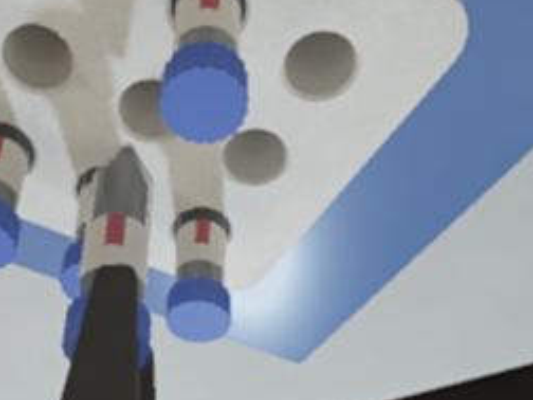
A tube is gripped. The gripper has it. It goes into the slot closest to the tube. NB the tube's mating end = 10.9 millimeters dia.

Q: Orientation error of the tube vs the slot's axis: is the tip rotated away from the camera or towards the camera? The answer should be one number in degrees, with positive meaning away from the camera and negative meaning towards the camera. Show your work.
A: Tip at (126, 148)
20 mm back along its center line: (118, 225)
If it were straight, that would be at (118, 225)
The difference has a component of 0.6 px away from the camera
At about 4.29 px/mm, that's 0.6 / 4.29 = 0.1 mm
Its rear end leans asin(0.1 / 20) = 0° that way
Final answer: 0

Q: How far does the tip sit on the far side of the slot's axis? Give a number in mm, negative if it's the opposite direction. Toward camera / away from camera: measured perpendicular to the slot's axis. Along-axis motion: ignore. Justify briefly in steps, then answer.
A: Tip at (126, 148), slot at (151, 111)
Gap along the axis ≈ 9.8 mm
Pushed straight in, it lands at (130, 114)
Its miss has a component of 5.4 px away from the camera
Scale that way ≈ 4.47 px/mm
Offset = 5.4 / 4.47 = 1.2 mm
Final answer: 1.2
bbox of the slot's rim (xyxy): [117, 81, 185, 139]
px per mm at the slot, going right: 5.3
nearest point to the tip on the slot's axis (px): (148, 145)
